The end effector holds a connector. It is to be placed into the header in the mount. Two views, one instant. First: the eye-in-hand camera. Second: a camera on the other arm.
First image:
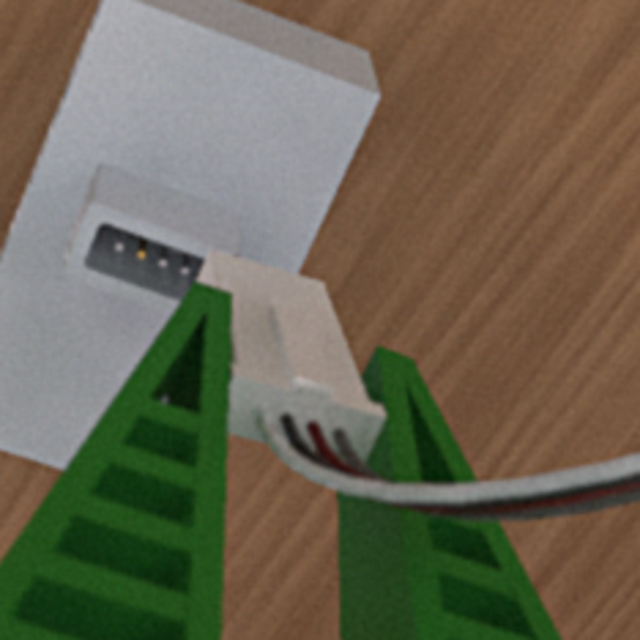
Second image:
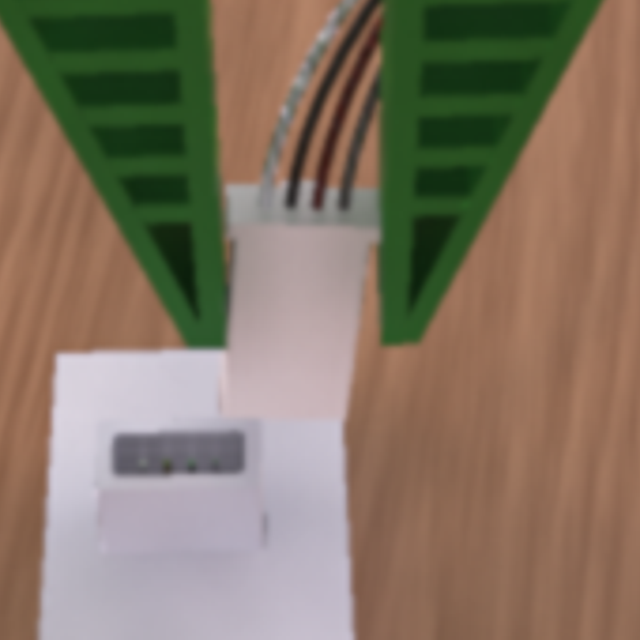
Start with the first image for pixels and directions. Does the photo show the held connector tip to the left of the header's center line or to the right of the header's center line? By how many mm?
Right, 11.4 mm

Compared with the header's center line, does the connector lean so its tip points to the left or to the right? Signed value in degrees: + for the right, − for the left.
-6

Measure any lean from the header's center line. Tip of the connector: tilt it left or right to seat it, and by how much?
Right by 6°

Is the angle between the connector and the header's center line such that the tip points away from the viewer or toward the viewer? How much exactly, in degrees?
Away, 1 degree

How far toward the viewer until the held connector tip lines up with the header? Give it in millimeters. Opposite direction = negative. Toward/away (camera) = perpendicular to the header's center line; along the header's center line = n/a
0.3

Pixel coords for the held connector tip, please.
(259, 285)

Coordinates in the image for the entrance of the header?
(151, 265)

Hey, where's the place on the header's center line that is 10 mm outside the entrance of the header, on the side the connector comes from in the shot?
(146, 310)

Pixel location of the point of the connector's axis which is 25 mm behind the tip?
(295, 409)

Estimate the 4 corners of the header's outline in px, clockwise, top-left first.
(100, 220), (221, 264), (201, 309), (81, 266)

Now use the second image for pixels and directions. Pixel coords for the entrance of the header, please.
(178, 453)

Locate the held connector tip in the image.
(281, 403)

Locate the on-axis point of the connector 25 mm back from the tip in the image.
(301, 223)

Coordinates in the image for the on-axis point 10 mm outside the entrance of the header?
(173, 390)

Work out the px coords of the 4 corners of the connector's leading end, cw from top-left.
(218, 384), (343, 387), (346, 422), (219, 419)

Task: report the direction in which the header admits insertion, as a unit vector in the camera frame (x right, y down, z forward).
[0.04, 0.68, 0.74]

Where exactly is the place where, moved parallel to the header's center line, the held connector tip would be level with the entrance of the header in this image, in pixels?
(282, 423)

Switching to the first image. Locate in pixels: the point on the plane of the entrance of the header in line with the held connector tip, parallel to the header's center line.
(258, 271)

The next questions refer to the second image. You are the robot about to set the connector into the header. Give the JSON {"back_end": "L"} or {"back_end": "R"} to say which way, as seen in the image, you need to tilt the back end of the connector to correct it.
{"back_end": "L"}

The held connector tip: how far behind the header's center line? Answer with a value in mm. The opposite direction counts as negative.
3.2

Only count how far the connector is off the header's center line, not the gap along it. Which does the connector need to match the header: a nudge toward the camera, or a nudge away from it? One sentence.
It needs a nudge toward the camera.
